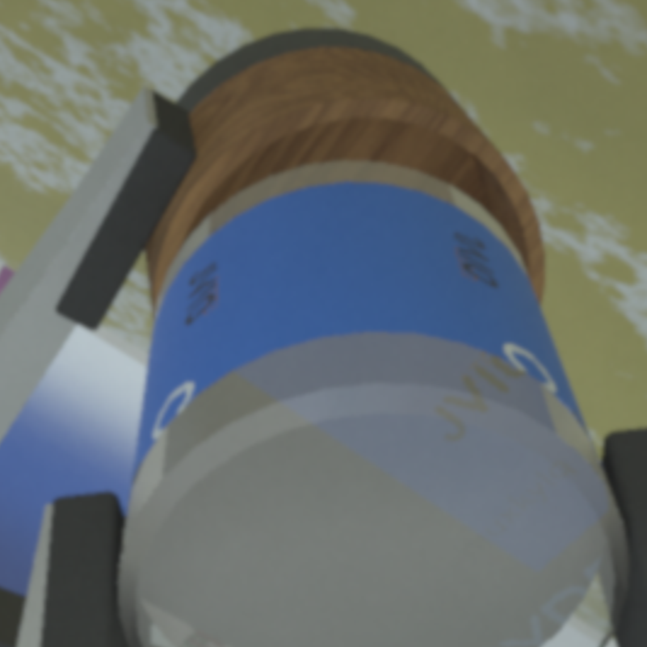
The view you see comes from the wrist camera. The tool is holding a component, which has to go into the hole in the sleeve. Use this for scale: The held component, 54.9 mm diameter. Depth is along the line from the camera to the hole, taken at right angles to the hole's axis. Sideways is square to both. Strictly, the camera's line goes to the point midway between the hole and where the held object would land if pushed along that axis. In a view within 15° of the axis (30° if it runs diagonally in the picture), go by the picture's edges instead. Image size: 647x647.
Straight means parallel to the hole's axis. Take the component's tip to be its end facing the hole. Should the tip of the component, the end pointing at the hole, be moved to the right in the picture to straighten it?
No
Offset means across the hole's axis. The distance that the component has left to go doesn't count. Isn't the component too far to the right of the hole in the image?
No
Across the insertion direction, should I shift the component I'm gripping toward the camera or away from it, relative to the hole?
I should shift it away from the camera.
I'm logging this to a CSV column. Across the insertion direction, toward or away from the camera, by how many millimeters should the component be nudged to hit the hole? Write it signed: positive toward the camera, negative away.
-4.7
